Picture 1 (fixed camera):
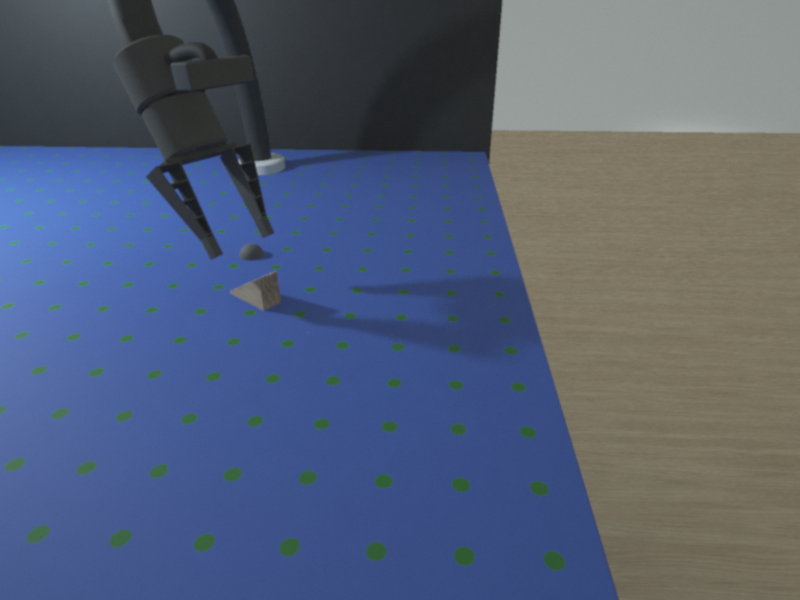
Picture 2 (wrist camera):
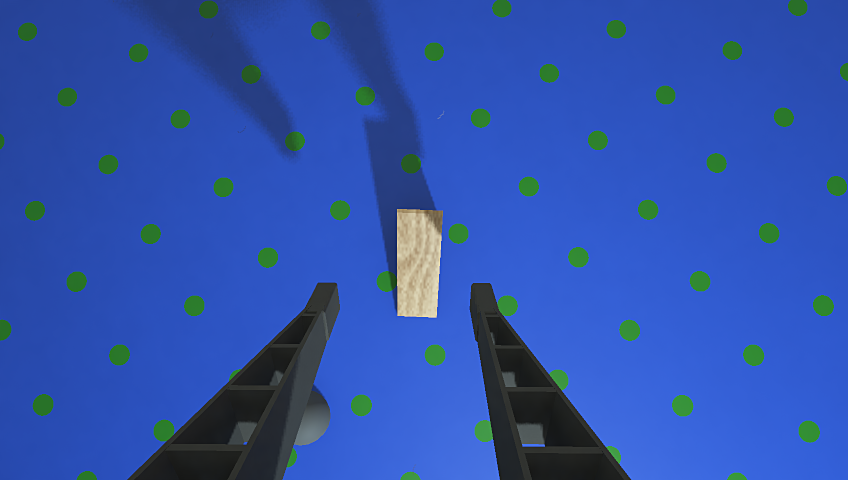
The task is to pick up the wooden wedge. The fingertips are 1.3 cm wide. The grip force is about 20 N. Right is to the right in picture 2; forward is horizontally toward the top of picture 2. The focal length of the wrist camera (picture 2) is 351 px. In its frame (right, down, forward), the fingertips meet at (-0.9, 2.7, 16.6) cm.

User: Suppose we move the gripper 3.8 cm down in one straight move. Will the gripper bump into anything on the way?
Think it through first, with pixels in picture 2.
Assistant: Path of the gripper's tip: (404, 296) to (408, 290)
Height above the table: 6.0 cm to 2.2 cm
Nothing is in the way.
Answer: No
